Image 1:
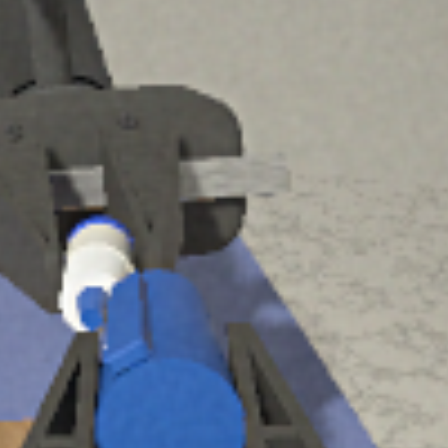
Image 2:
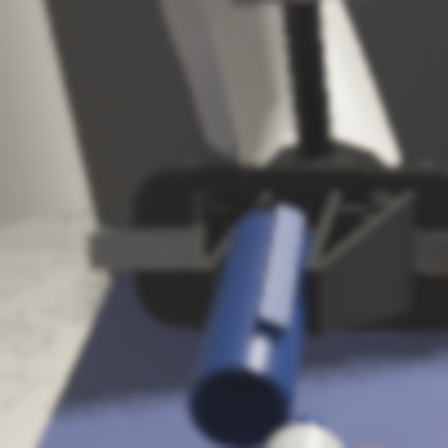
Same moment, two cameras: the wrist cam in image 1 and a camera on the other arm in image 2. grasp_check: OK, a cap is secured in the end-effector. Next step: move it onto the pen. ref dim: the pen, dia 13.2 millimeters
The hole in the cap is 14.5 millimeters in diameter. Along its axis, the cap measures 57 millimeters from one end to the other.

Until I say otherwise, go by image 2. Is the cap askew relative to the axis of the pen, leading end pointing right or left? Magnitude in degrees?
1° right

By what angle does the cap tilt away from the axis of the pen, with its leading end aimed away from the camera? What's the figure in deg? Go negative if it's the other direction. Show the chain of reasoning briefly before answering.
Leading end at (239, 411)
50 mm back along its center line: (266, 265)
If it were straight, that would be at (270, 282)
The difference has a component of 16.7 px towards the camera
At about 4.57 px/mm, that's 16.7 / 4.57 = 3.7 mm
Its tail end leans asin(3.7 / 50) = 4° that way, so its leading end points away from the camera
=> +4

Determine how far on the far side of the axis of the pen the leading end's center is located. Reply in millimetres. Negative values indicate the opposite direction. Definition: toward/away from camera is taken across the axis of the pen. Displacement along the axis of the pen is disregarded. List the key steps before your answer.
Image 2: leading end at (239, 411), pen at (309, 424)
Image 1: leading end at (157, 319), pen at (91, 319)
Let g be the gap along the axis, d the offset away from image 2's camera, and s the offset to the right in image 2
s ≈ -11.1 mm
In image 2 it looks 0.6 mm out along the axis: 0.53 g - 0.85 d - 0.06 s = 0.6
In image 1 it looks -1.6 mm out along the axis: 0.3 g + 0.88 d + 0.37 s = -1.6
Solving: g = 2.9 mm, d = 1.9 mm
=> +1.9
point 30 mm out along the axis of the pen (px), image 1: (82, 382)
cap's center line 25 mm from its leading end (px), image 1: (162, 357)
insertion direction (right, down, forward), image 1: [0.08, -0.33, 0.94]
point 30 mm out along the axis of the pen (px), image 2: (320, 336)
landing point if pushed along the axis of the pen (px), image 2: (237, 421)
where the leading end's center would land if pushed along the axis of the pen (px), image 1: (157, 314)
